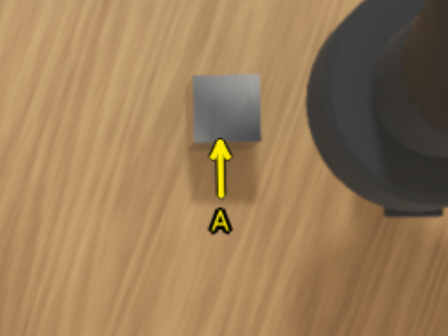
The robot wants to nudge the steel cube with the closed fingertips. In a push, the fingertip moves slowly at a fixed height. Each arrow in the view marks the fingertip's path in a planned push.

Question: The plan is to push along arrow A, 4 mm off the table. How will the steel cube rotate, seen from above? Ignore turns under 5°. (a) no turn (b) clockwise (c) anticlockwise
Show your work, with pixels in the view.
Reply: The push goes from (221, 195) to (220, 142).
In the view, it goes mostly up.
The center of mass is at (222, 113). Projected to the push's height, it's at (219, 117).
The push's line passes through the center of mass.
Pushing up, through the center of mass, slides it with almost no turn.
Answer: a
